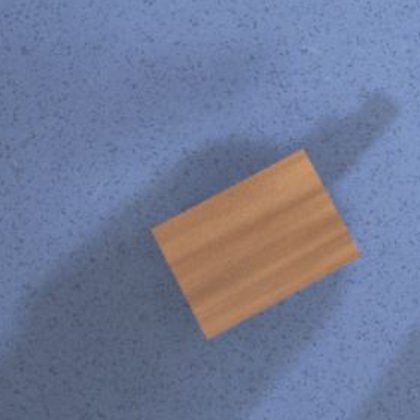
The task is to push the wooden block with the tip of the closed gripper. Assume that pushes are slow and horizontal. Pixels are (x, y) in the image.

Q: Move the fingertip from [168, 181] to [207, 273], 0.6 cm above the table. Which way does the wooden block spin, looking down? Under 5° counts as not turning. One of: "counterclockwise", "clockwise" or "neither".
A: counterclockwise
